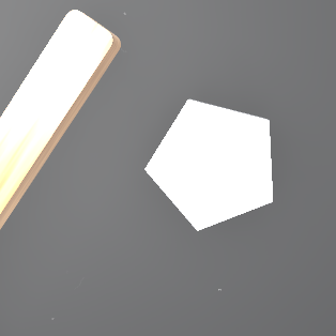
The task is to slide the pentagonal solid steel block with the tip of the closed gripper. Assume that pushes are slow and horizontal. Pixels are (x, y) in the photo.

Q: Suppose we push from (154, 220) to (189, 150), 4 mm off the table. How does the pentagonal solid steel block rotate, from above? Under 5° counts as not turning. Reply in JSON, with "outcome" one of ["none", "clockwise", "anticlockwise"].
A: {"outcome": "clockwise"}
